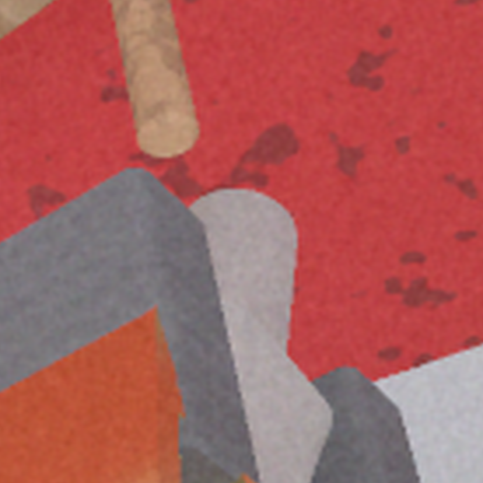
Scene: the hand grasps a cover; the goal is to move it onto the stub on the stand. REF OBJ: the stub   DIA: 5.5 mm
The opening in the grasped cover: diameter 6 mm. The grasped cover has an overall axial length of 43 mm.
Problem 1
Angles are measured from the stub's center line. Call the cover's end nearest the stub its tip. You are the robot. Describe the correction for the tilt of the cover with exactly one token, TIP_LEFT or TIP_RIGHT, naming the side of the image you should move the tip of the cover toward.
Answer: TIP_LEFT
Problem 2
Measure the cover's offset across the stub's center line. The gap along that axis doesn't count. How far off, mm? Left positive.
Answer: -3.9 mm
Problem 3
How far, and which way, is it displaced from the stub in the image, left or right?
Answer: 3.9 mm right
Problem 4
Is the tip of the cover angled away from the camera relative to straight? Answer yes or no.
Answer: yes
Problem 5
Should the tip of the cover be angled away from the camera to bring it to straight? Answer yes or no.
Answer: no
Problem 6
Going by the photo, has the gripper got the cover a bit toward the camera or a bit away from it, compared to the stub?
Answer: A bit toward the camera, 2.1 mm.
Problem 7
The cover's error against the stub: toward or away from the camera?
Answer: Toward
